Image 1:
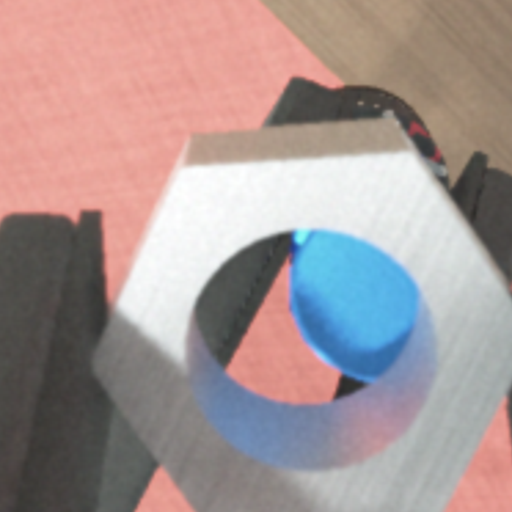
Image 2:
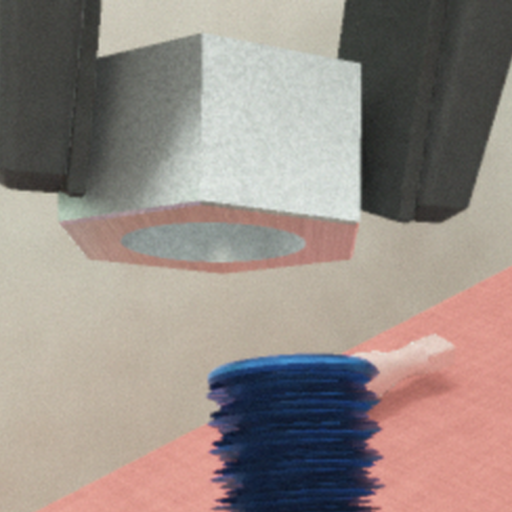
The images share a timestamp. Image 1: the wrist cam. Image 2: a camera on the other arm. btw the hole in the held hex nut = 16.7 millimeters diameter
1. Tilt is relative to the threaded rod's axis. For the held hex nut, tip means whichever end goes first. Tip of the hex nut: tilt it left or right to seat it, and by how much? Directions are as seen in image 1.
Right by 2°

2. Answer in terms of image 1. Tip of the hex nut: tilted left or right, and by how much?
Left by 2°

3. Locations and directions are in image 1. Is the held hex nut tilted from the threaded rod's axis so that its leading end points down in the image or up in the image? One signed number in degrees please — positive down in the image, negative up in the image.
-4

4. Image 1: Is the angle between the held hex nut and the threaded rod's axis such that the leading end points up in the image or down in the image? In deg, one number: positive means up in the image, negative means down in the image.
4

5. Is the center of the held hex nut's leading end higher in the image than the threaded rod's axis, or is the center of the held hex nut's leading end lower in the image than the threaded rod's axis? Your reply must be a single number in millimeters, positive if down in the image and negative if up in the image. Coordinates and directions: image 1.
-1.8
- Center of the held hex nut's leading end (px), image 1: (305, 295)
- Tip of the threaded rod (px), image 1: (385, 290)
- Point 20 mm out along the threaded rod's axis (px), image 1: (398, 346)
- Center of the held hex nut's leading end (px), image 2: (213, 243)
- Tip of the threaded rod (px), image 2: (291, 369)
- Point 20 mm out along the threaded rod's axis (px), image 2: (281, 152)
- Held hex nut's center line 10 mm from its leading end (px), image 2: (214, 133)
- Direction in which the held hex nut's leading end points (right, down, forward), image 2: [-0.01, 1.00, -0.01]
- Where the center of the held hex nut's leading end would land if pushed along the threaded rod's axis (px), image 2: (218, 370)
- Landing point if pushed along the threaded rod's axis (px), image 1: (305, 266)

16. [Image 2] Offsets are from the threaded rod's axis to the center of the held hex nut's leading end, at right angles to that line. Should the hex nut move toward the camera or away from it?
away

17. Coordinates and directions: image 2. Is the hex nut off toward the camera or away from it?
toward
